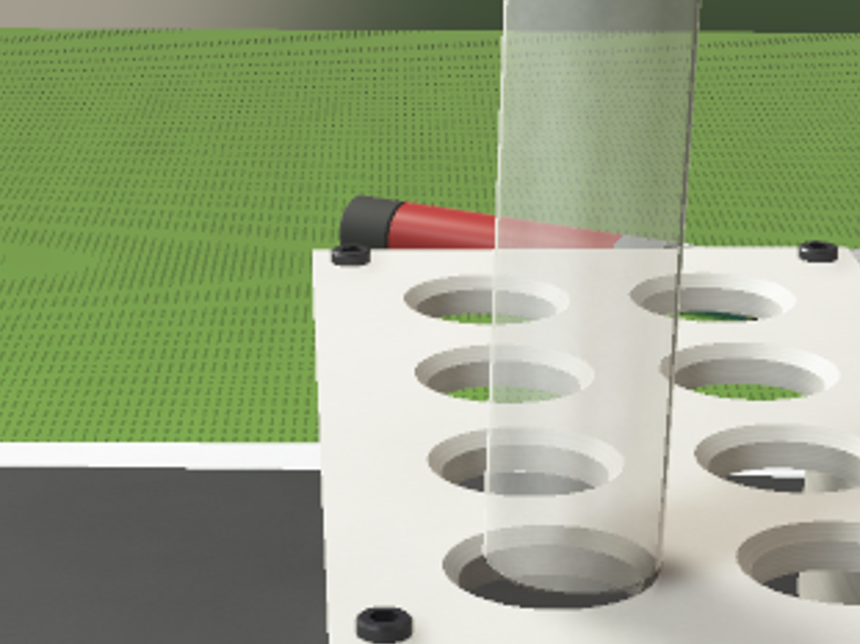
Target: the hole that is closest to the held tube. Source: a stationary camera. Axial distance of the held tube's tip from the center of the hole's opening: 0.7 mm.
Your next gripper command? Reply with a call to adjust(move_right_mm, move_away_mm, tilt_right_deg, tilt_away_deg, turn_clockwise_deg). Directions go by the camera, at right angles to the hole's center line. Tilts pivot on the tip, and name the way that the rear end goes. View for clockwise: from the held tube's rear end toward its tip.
adjust(-2.3, 0.0, -1, 3, 0)
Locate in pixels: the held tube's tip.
[572, 560]
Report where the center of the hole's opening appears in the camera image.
[550, 565]
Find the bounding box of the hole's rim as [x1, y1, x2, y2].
[458, 530, 643, 603]
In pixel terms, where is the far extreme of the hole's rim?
[552, 530]
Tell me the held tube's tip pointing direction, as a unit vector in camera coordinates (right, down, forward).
[-0.03, 0.91, 0.42]
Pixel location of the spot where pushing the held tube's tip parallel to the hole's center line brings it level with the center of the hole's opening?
[571, 566]
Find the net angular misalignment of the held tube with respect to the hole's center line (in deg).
3 degrees
